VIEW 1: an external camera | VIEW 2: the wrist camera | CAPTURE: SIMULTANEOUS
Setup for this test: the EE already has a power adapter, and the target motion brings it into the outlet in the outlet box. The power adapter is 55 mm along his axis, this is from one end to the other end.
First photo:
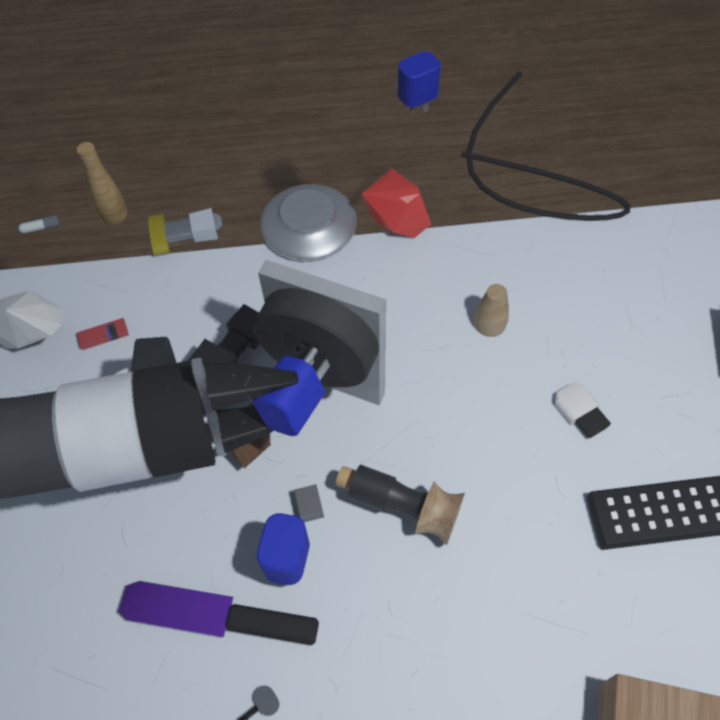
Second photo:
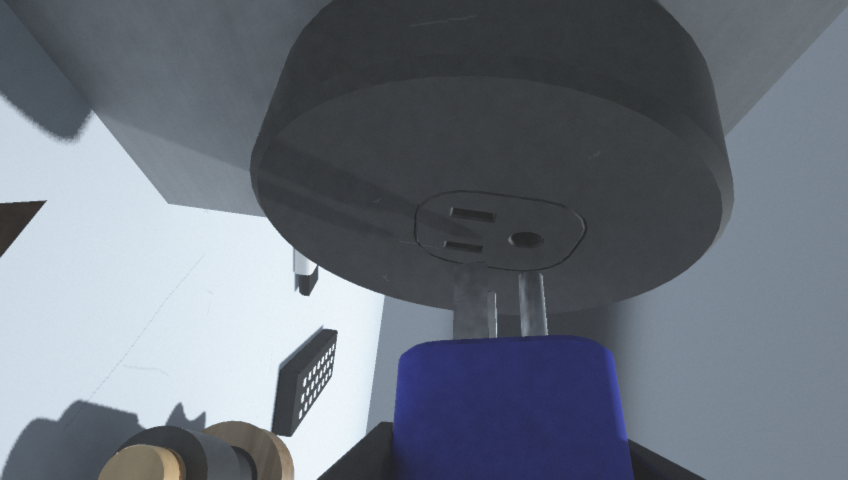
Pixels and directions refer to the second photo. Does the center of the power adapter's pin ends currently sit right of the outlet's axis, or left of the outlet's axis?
right
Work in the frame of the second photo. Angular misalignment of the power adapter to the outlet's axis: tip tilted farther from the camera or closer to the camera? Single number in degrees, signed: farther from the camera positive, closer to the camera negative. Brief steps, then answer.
Tip at (500, 276)
30 mm back along its center line: (507, 430)
If it were straight, that would be at (491, 431)
The difference has a component of 1.8 px closer to the camera
At about 0.74 px/mm, that's 1.8 / 0.74 = 2.4 mm
Its tail end leans asin(2.4 / 30) = 5° that way, so its tip points farther from the camera
Answer: 5
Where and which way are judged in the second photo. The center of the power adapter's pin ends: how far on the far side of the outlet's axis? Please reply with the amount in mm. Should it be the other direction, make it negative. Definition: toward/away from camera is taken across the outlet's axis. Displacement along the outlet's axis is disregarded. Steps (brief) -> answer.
The second photo: tip at (500, 276), outlet at (495, 236)
The first photo: tip at (317, 355), outlet at (304, 348)
Let g be the gap along the axis, d the offset away from the second photo's camera, and s the offset to the right in the second photo
s ≈ 1.6 mm
In the second photo it looks 8.3 mm out along the axis: 0.88 g + 0.48 d = 8.3
In the first photo it looks 9.6 mm across the axis (right is positive): 0.89 d - 0.46 s = 9.6
Solving: g = 3.1 mm, d = 11.6 mm
Answer: 11.6
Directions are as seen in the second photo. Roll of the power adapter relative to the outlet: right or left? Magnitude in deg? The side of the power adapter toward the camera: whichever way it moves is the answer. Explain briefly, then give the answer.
Across its tip, its midline runs from (461, 279) to (541, 273)
Matched to the outlet, that would run from (461, 274) to (540, 279)
So it's rolled about 18° left
Answer: 18 degrees left
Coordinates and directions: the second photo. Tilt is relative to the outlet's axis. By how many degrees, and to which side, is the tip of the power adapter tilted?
5° to the left
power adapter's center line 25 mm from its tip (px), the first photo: (298, 383)
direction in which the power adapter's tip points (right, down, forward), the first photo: [0.47, -0.73, 0.50]
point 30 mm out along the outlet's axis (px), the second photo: (483, 401)
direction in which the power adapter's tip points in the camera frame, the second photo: [0.05, -0.84, 0.54]
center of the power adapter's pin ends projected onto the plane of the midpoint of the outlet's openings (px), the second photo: (501, 263)
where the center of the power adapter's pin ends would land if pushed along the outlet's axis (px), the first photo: (319, 351)
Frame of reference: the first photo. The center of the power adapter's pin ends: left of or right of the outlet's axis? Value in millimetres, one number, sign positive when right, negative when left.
9.6
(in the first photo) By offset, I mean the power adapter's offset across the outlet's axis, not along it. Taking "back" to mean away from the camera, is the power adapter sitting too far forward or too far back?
too far forward
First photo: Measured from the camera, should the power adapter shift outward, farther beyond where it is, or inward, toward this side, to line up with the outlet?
Outward
